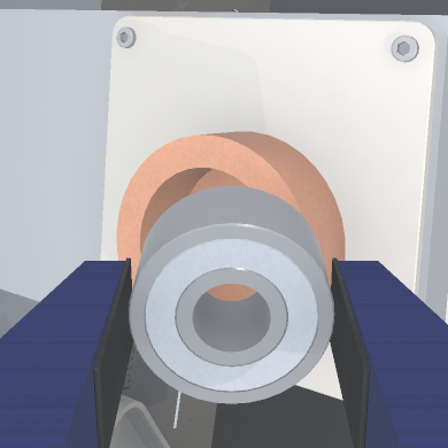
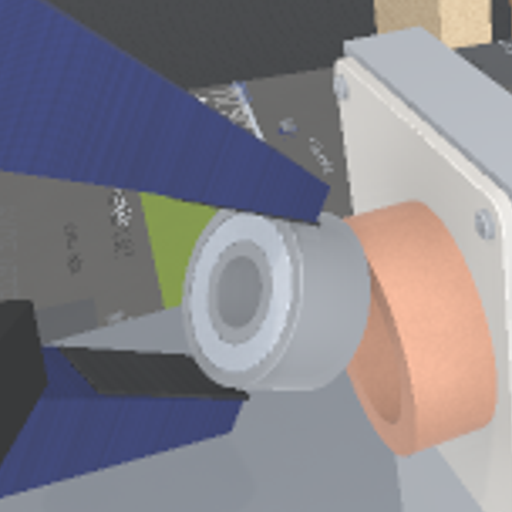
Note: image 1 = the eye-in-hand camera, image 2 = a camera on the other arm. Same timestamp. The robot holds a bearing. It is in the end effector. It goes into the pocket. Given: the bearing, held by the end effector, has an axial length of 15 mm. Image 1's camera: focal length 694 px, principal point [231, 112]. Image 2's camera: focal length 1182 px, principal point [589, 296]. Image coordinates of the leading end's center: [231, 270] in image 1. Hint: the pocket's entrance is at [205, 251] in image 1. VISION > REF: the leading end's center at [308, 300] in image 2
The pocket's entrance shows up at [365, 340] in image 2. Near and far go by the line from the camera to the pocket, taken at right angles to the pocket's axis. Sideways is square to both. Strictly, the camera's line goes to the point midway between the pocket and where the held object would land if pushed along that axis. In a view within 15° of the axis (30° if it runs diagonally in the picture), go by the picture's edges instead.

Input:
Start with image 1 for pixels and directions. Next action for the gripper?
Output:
Tilt the bearing's rear end 26° up in the image and 24° away from the camera, pivoting on its leading end. Shift the bearing 0.0052 m up in the image and 0.0111 m away from the camera. Then slide it straight in.
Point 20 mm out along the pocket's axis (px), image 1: [143, 272]
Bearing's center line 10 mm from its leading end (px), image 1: [231, 300]
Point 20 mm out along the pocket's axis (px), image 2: [265, 372]
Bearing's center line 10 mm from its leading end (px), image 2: [264, 295]
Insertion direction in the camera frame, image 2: [0.86, -0.29, 0.42]
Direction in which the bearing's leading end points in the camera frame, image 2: [0.60, 0.10, 0.80]
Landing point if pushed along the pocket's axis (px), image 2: [357, 285]
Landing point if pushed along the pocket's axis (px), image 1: [257, 260]
